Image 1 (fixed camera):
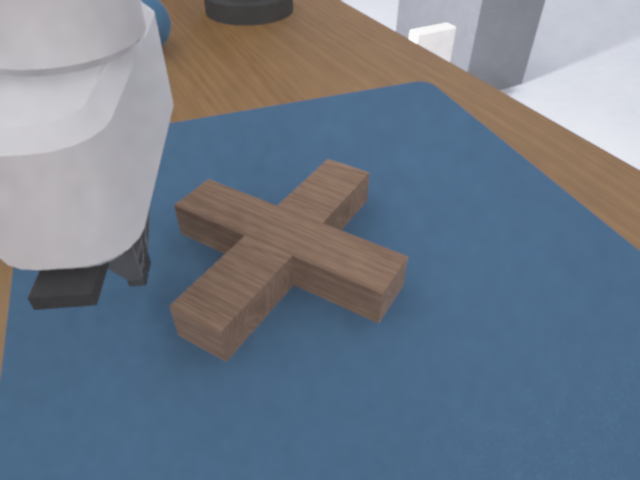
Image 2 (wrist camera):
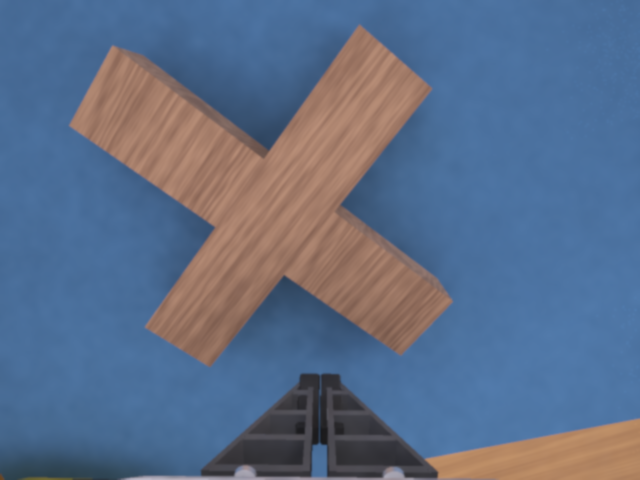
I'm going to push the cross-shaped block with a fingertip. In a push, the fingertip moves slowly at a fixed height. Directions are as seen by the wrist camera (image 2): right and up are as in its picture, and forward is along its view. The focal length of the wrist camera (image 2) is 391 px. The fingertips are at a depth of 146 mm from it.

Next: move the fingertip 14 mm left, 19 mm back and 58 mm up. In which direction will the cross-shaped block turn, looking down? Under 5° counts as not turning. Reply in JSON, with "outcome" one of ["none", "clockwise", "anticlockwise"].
{"outcome": "none"}

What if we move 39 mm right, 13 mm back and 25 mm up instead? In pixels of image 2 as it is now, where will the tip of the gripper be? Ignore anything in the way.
(434, 322)

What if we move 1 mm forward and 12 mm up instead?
(320, 348)
